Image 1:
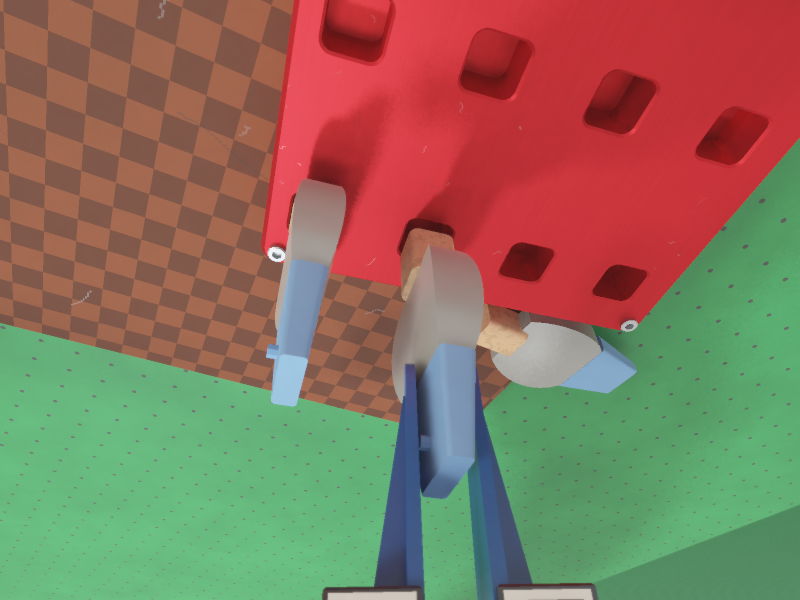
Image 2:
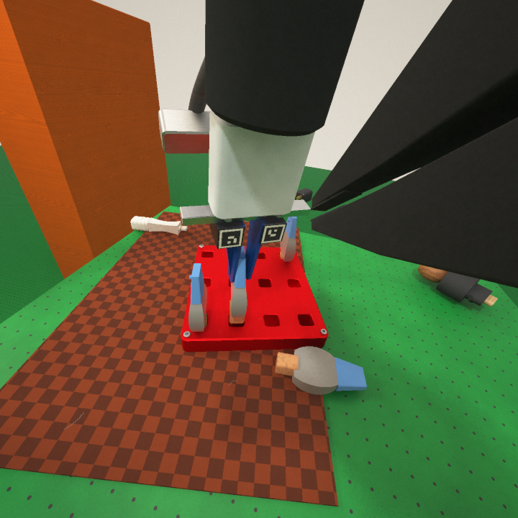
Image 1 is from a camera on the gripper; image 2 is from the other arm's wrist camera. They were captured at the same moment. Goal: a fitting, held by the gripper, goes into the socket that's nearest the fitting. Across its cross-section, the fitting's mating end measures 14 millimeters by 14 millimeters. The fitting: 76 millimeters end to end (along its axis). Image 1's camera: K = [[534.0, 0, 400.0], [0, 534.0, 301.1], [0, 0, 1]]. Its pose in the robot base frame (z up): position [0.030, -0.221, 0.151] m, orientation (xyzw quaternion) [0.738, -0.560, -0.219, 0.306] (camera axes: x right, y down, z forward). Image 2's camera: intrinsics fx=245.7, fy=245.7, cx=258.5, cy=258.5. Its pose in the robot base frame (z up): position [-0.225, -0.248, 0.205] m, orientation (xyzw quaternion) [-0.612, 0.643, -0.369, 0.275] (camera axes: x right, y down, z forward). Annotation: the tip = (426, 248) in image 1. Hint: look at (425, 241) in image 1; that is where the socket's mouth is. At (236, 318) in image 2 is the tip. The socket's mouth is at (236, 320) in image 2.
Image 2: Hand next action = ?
It's lined up and straight, so slide it straight in.

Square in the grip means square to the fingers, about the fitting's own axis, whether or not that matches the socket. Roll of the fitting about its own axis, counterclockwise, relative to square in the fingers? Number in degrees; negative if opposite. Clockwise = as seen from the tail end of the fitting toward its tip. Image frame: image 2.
-15.5
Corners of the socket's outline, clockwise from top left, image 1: (410, 218), (455, 228), (440, 264), (396, 254)
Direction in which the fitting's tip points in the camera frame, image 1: [-0.02, -0.70, 0.72]
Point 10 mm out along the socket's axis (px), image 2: (236, 313)
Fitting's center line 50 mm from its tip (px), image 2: (239, 278)
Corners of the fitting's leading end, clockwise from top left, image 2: (229, 312), (243, 312), (243, 323), (229, 323)
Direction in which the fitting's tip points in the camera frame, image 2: [-0.10, 0.81, 0.58]
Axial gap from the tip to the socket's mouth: 3 mm
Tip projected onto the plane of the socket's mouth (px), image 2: (236, 320)
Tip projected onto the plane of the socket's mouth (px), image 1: (425, 241)

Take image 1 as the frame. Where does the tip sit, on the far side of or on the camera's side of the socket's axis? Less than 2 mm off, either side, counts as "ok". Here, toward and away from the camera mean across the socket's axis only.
ok
